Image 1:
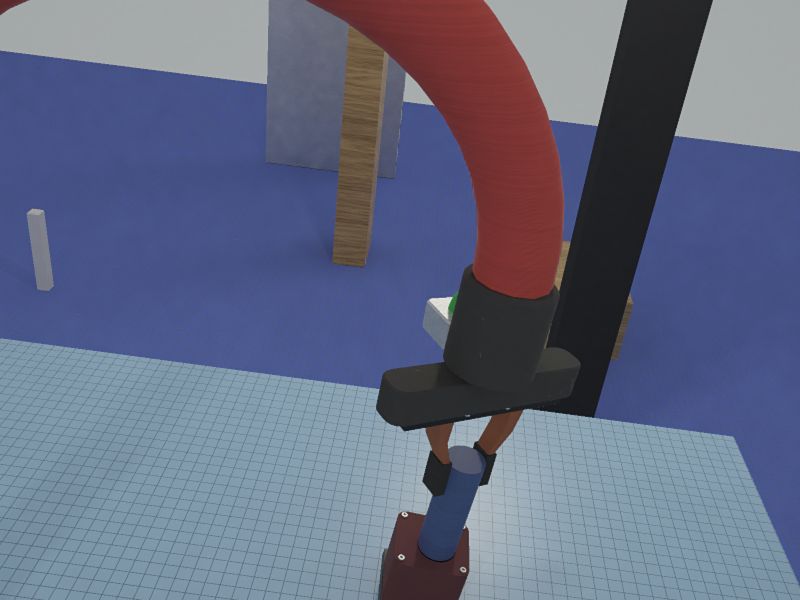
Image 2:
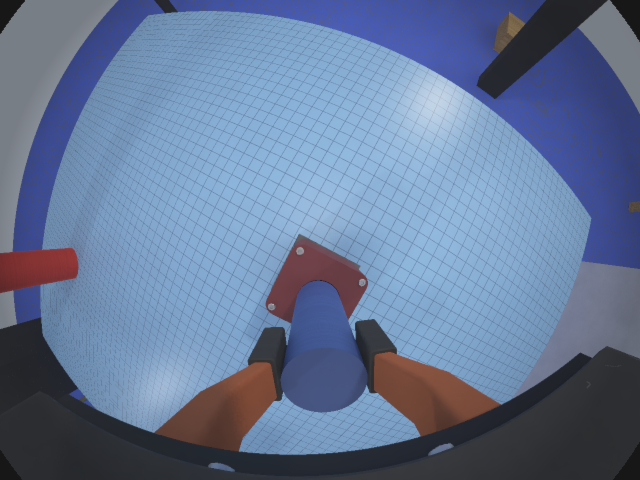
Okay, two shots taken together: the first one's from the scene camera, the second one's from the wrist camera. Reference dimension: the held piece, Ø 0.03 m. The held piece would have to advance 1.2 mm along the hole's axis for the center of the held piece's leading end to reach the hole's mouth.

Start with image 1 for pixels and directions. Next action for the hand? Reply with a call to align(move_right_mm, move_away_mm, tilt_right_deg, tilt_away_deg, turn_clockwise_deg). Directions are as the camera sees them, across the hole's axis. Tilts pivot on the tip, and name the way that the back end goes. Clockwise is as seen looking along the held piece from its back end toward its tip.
align(0.2, 0.1, 0, 0, 0)

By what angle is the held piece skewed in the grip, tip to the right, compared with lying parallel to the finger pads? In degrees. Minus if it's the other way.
0
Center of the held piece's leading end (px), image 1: (436, 545)
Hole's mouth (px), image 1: (436, 546)
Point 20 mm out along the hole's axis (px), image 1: (442, 528)
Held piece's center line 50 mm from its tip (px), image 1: (452, 498)
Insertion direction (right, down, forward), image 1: [-0.21, 0.84, 0.50]
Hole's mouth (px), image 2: (318, 301)
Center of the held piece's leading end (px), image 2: (318, 301)
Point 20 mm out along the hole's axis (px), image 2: (319, 311)
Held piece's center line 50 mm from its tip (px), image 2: (320, 334)
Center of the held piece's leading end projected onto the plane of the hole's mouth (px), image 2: (317, 300)
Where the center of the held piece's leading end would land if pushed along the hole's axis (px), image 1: (436, 546)

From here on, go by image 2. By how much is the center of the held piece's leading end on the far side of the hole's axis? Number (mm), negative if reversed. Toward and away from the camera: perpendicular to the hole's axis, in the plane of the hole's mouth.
-0.1
